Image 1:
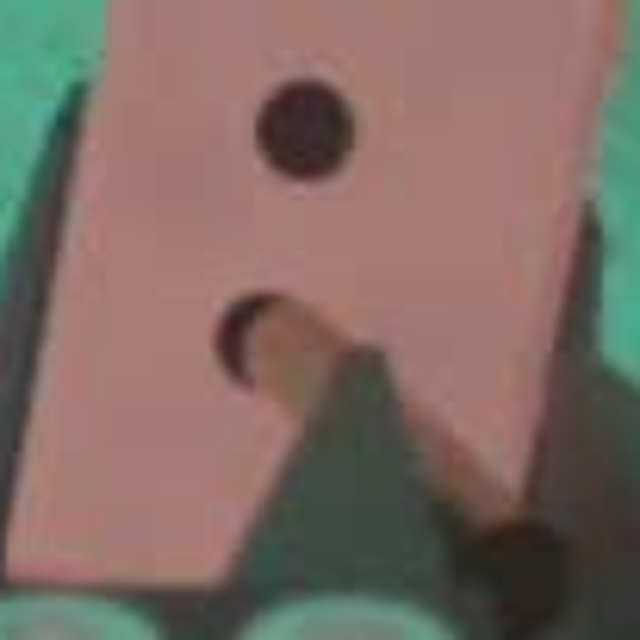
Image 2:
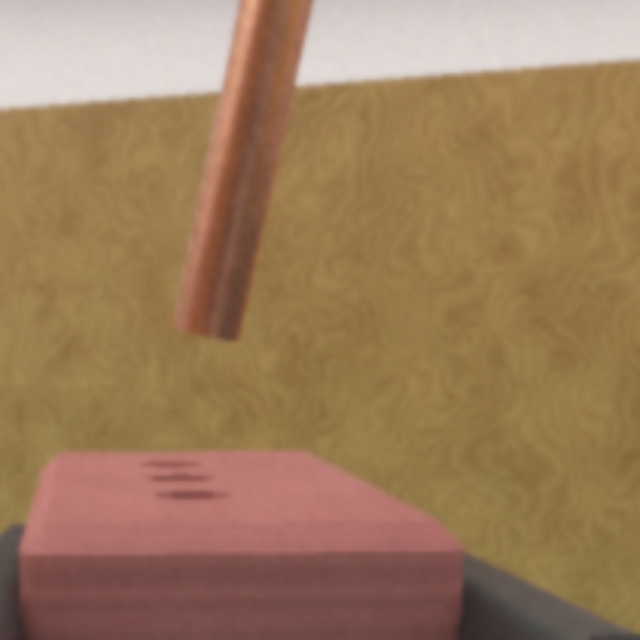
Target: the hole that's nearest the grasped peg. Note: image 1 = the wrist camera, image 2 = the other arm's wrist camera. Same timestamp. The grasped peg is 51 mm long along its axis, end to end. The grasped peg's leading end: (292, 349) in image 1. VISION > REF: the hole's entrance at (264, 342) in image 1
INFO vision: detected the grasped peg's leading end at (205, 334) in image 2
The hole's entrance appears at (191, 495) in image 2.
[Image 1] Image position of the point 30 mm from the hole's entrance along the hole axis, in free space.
(272, 399)

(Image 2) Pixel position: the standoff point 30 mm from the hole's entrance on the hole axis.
(194, 154)

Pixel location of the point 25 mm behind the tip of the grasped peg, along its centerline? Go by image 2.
(267, 44)

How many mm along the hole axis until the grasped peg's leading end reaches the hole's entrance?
14.5 mm

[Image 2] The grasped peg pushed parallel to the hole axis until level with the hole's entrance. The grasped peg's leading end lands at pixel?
(204, 493)

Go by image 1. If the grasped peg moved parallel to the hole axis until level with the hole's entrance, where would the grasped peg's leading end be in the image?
(286, 325)

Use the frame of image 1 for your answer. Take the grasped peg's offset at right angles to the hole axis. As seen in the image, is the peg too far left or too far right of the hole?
Too far right

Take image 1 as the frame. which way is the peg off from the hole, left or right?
right

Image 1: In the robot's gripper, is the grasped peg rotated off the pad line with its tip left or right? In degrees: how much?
Left, 10°

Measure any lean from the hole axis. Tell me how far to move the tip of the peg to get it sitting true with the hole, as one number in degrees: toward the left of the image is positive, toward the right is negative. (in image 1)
-10°

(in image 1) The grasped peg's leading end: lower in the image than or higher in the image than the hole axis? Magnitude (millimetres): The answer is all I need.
Higher, 1.2 mm

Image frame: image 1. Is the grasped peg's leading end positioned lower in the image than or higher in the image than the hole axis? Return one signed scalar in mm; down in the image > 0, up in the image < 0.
-1.2

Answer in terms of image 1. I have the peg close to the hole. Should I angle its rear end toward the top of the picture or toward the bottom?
Top

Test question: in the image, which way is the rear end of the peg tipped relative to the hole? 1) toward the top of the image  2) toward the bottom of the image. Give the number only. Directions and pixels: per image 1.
2

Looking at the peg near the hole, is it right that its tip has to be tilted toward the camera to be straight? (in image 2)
Yes

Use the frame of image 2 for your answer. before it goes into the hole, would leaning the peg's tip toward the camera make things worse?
no

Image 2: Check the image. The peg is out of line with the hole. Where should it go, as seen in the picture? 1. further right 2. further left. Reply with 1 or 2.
2
